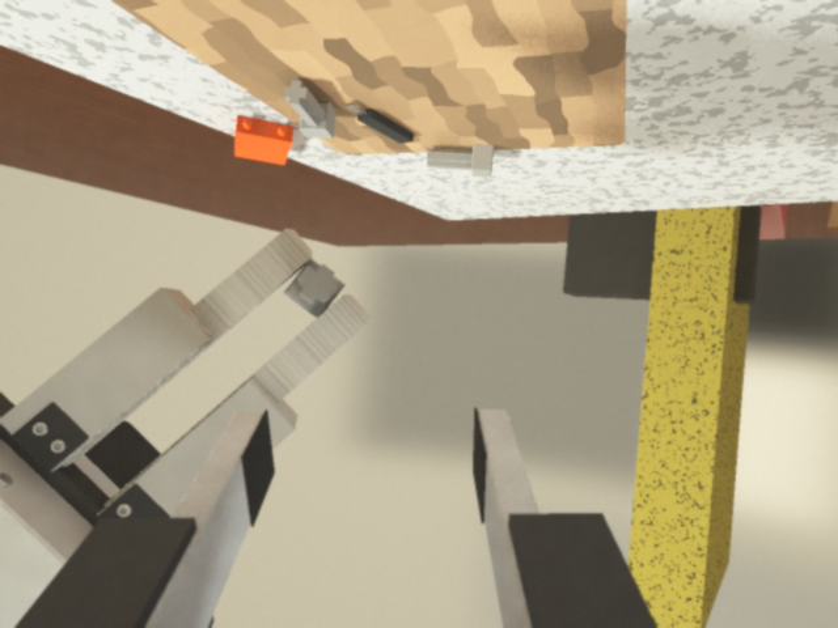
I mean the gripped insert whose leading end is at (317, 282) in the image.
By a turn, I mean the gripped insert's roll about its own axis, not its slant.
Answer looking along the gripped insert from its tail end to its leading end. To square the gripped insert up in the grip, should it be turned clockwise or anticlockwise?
anticlockwise
